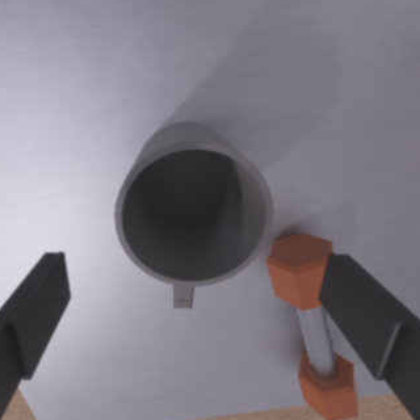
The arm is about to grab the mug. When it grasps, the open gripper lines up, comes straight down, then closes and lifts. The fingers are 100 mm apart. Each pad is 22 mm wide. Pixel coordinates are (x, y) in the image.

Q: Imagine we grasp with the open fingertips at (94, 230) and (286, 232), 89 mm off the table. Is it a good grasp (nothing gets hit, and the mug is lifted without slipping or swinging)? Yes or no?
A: Yes
